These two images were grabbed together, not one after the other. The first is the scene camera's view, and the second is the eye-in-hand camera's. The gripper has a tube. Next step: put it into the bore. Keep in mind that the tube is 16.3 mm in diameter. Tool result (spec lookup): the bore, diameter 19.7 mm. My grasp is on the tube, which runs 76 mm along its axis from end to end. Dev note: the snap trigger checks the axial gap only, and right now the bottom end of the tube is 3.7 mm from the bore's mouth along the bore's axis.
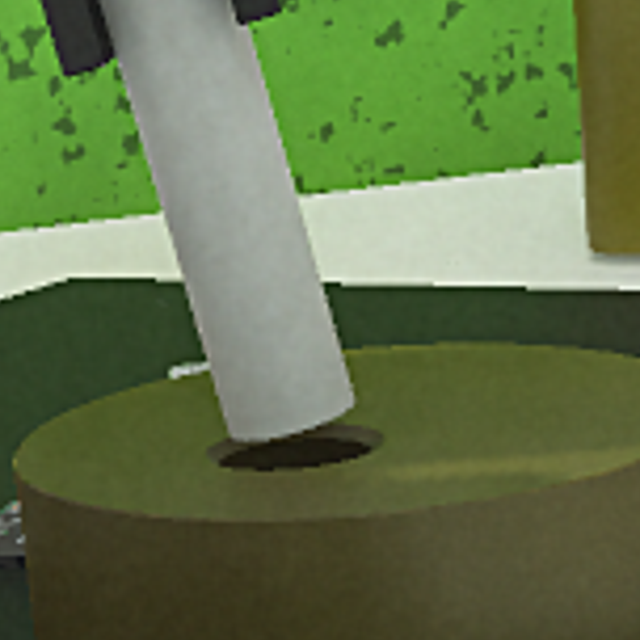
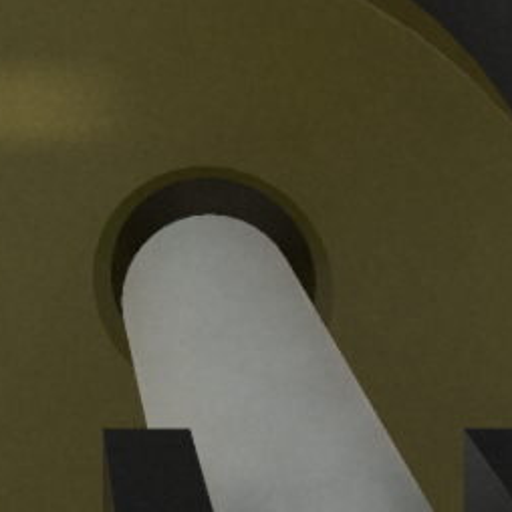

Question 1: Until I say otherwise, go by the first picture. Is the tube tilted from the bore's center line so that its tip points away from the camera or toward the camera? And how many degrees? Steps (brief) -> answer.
If it were straight, the tube would be seen about 77° from end-on
It's seen about 76° from end-on
Its back end leans 77 - 76 = 1° toward the camera, so its tip points away from the camera
So: Away, 1 deg
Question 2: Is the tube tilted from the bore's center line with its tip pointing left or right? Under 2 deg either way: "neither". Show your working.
Tip at (292,417)
50 mm back along its center line: (179,30)
If it were straight, that would be at (254,14)
The difference has a component of 76.9 px left
At about 8.34 px/mm, that's 76.9 / 8.34 = 9.2 mm
Its back end leans asin(9.2 / 50) = 11° that way, so its tip points right
So: Right
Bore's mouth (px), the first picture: (294,446)
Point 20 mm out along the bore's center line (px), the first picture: (280,290)
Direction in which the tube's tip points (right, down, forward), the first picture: [0.29, 0.93, 0.24]
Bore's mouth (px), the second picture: (211,284)
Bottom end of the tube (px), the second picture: (209,302)
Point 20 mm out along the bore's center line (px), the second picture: (200,375)
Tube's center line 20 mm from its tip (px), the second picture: (244,392)
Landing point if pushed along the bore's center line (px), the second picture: (211,287)
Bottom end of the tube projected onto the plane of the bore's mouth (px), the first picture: (294,445)
